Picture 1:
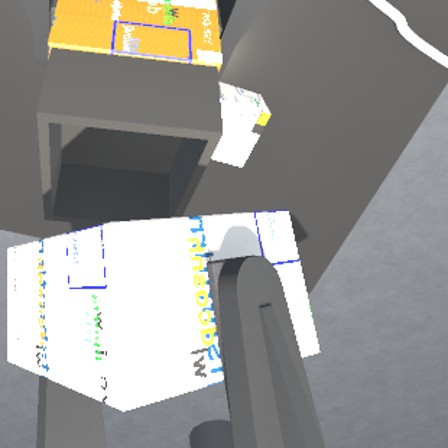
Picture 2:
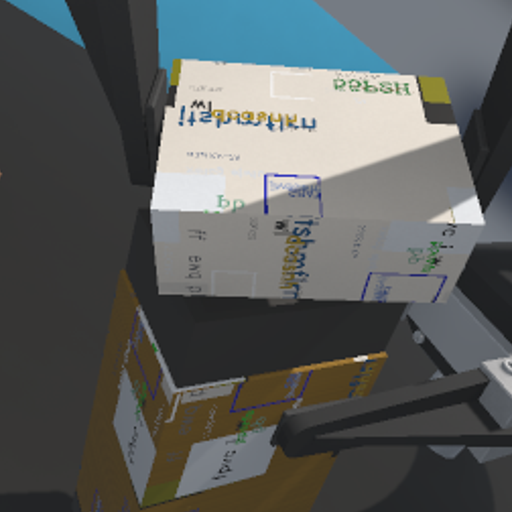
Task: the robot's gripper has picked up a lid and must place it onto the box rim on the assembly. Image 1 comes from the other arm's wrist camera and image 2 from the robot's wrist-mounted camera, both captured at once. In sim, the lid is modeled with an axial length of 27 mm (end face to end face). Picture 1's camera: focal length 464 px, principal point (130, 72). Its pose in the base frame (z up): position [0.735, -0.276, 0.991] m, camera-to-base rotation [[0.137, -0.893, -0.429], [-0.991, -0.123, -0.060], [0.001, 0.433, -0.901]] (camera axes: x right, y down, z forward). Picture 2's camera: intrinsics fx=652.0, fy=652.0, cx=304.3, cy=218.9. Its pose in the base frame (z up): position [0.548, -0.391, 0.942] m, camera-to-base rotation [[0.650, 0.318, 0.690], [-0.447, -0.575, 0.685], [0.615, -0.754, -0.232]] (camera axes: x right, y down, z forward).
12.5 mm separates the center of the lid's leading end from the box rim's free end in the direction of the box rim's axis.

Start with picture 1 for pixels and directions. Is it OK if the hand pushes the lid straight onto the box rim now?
Not yet. Swing the lid's back end 10° left and 19° closer to the camera, pivoting on its leading end. Roll it 23° counterclockwise, as seen from its back end. Move the lid 3.9 mm left and 0.7 mm farther from the camera. Then push it straight on.
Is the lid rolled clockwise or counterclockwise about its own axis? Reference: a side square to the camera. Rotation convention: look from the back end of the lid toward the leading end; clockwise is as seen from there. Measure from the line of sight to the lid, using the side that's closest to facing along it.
Clockwise
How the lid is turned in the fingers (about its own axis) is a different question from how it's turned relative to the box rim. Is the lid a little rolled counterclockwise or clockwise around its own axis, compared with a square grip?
Counterclockwise
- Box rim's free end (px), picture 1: (118, 183)
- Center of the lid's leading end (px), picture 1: (131, 230)
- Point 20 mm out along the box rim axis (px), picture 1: (112, 262)
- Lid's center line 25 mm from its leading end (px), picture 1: (143, 348)
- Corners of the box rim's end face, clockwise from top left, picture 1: (36, 112), (223, 132), (174, 232), (44, 219)
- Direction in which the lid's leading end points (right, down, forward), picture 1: [-0.11, -0.92, 0.37]
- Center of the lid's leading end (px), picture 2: (301, 220)
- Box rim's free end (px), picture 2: (276, 253)
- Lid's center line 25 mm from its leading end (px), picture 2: (315, 141)
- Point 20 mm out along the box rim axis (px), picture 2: (300, 184)
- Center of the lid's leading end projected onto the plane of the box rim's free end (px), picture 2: (286, 263)
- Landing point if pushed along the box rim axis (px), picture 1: (133, 183)
